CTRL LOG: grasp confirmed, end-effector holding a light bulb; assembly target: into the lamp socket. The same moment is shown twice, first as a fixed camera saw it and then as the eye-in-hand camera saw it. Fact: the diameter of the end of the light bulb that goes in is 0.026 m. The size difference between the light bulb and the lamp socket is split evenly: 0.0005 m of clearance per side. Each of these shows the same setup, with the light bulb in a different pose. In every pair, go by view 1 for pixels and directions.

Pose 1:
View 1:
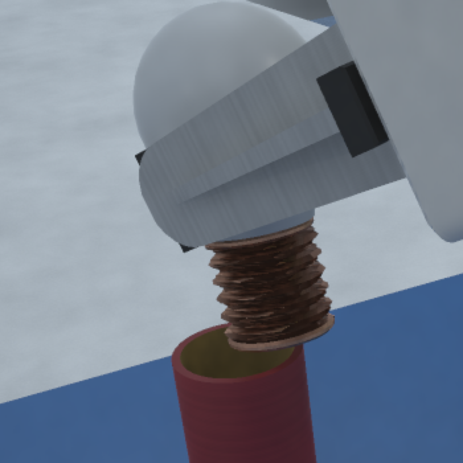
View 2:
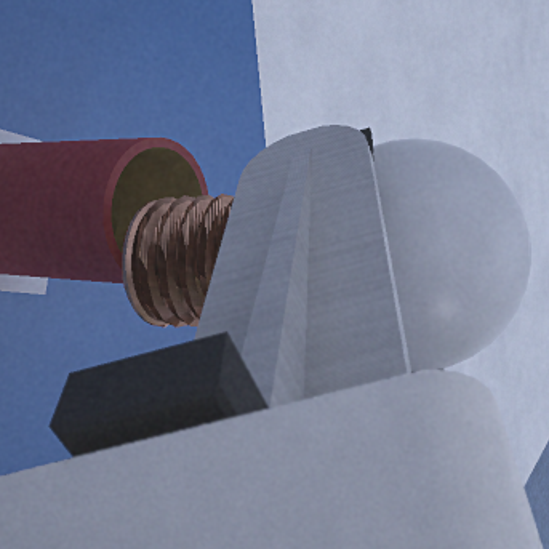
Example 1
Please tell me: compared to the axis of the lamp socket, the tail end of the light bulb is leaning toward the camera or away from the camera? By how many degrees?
Away, 11°

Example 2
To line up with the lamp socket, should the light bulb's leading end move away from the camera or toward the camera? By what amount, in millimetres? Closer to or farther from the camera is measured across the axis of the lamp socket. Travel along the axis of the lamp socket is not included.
Away, 4.5 mm
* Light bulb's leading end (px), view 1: (282, 334)

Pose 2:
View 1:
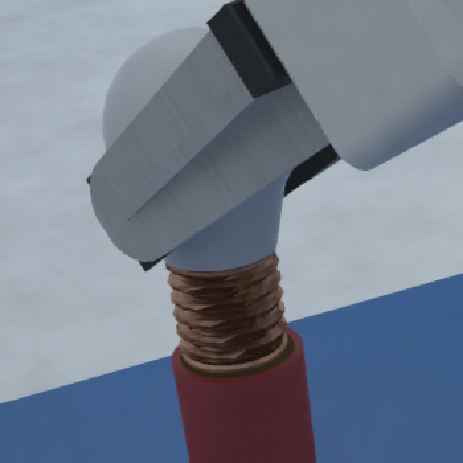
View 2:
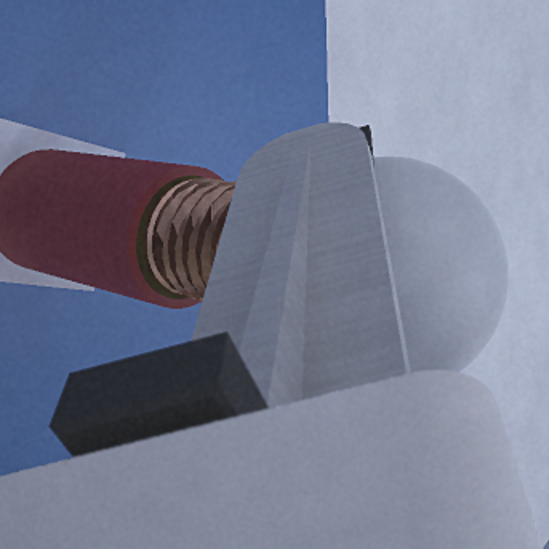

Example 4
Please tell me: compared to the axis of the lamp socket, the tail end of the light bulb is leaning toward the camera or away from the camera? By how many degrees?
0°

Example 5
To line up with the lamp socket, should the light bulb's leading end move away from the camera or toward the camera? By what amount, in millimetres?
Toward, 0.3 mm
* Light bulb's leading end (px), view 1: (235, 349)

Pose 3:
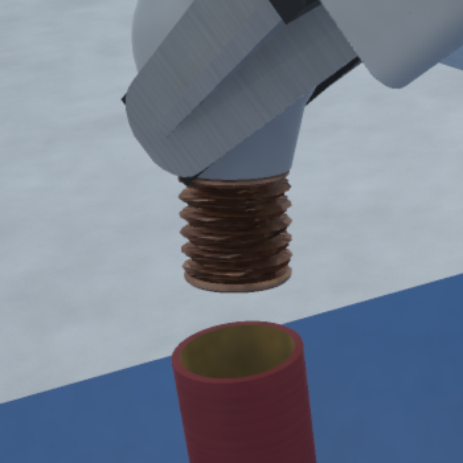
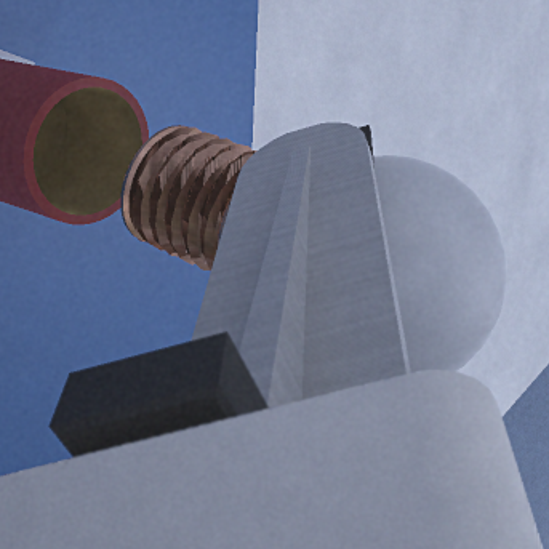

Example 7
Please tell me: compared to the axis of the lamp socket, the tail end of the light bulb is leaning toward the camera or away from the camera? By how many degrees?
Away, 6°

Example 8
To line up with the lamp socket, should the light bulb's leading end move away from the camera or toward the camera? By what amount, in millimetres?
Toward, 6.7 mm
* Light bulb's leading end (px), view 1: (238, 277)

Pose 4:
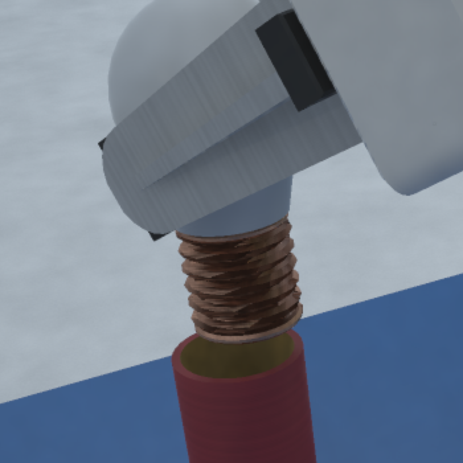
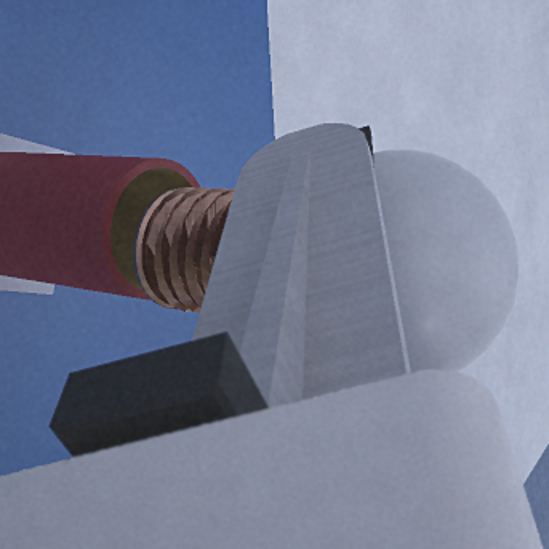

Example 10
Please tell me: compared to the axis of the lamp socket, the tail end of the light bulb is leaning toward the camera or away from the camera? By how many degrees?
Away, 2°

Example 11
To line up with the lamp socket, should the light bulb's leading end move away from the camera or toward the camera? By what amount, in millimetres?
Away, 3.3 mm
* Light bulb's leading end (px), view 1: (249, 321)
